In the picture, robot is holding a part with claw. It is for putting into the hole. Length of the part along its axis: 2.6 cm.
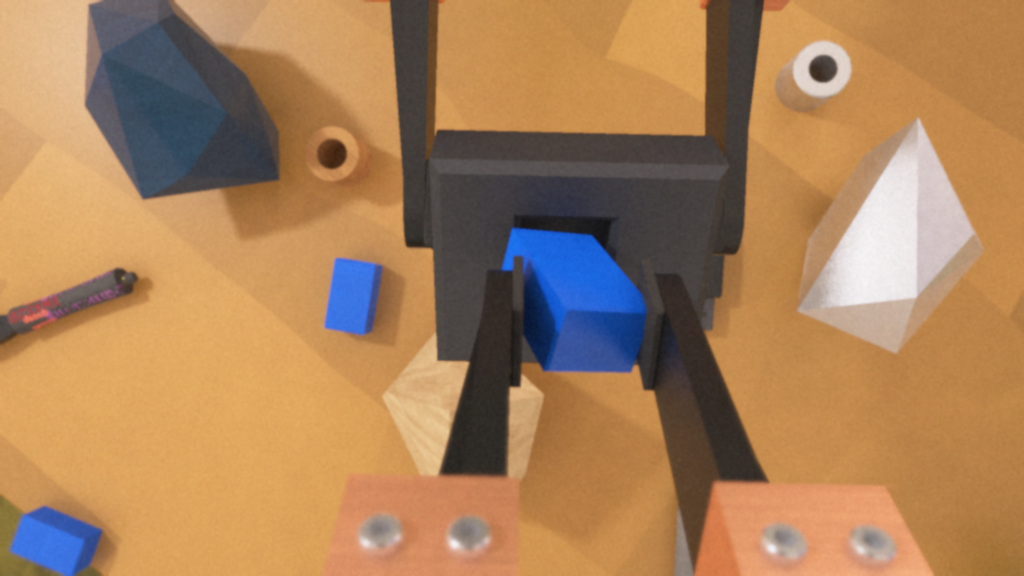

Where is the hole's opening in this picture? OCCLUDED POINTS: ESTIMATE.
[564, 254]
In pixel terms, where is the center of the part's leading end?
[543, 260]
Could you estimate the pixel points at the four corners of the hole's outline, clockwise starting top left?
[520, 221], [611, 223], [605, 284], [519, 282]
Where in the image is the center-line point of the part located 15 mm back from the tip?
[573, 303]
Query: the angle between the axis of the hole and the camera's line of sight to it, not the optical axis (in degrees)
30
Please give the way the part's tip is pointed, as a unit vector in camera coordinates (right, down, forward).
[-0.29, -0.50, 0.82]
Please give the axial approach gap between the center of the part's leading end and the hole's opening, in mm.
2.6
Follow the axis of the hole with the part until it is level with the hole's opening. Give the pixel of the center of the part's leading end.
[543, 253]
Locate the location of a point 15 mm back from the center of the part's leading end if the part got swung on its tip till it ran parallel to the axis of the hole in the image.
[545, 306]
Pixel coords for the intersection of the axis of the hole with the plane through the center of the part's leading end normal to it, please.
[565, 261]
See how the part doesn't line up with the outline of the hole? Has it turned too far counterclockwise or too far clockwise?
clockwise
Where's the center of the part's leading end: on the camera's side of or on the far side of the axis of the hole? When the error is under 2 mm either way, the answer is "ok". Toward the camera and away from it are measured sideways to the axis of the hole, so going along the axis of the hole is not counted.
ok
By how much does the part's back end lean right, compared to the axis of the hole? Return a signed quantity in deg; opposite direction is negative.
17
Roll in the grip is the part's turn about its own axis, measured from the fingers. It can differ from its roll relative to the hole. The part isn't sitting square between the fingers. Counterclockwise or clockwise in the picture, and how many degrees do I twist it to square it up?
Counterclockwise, 12°
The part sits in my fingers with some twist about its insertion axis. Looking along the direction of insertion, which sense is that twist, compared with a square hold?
Clockwise
